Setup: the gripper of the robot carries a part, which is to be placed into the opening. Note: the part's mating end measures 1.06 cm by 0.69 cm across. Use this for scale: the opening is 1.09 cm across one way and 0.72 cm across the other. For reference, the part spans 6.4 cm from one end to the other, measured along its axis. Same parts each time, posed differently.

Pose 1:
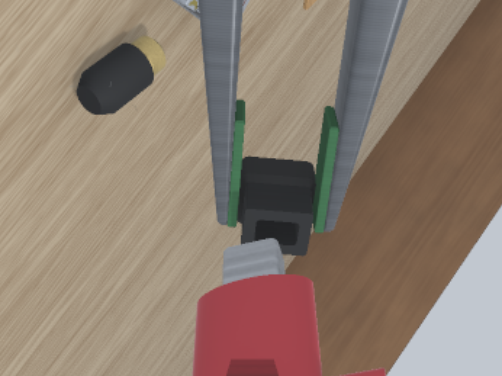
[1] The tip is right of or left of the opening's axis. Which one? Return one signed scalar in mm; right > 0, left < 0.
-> -5.0
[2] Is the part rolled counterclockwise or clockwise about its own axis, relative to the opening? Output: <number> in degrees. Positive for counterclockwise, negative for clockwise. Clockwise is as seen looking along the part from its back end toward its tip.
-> 21
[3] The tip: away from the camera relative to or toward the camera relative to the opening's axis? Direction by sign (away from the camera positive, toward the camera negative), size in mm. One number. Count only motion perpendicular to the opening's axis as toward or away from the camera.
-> -25.2
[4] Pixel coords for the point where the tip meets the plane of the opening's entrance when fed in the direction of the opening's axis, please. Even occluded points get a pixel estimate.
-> (253, 145)
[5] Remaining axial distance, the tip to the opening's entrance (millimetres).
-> 40.8 mm

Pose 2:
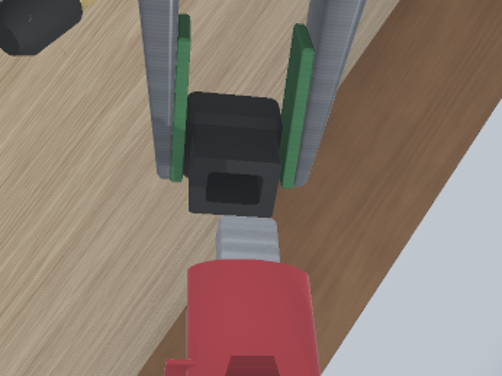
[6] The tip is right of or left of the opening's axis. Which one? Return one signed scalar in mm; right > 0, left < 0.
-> 1.6
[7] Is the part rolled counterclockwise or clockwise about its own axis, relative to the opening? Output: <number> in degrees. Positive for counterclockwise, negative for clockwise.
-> -1
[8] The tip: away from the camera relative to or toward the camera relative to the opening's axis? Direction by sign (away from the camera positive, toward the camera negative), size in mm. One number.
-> 0.3
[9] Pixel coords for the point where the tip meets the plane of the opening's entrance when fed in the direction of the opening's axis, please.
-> (242, 189)
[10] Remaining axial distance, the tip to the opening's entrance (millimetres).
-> 12.3 mm

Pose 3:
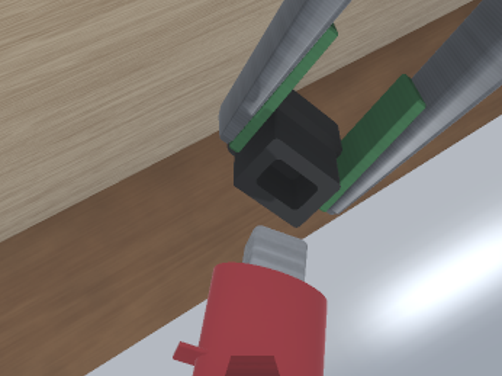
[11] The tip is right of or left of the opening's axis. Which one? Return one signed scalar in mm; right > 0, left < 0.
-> -2.6
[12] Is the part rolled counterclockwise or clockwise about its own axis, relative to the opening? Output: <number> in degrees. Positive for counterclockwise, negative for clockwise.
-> 19
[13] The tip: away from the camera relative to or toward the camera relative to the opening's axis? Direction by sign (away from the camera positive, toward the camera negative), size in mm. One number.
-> 6.0
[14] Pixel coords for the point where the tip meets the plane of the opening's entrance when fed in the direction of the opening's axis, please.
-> (274, 211)
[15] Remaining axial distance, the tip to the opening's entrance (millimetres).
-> 10.7 mm
